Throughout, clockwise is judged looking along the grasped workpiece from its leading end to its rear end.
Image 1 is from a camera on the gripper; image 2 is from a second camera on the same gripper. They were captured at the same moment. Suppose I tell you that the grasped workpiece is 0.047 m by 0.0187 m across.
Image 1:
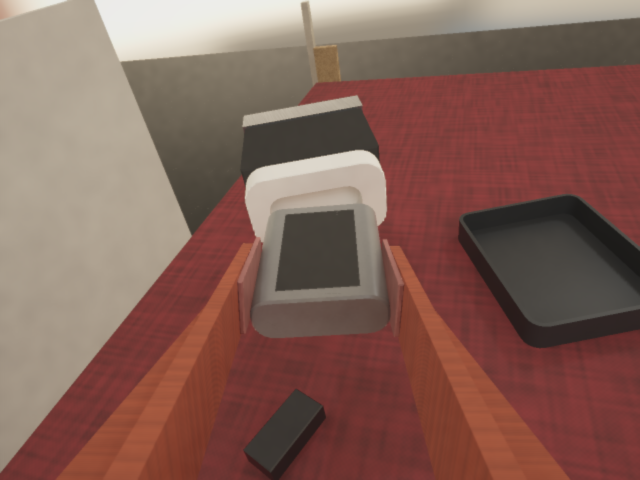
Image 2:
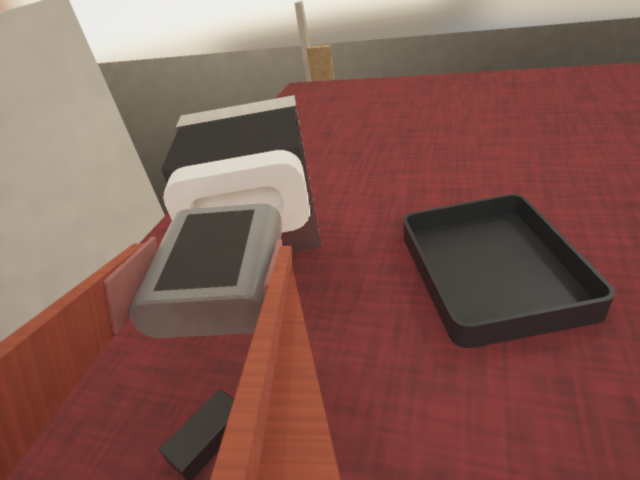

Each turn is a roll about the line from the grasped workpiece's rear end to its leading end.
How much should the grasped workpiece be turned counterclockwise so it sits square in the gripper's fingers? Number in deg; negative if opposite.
6
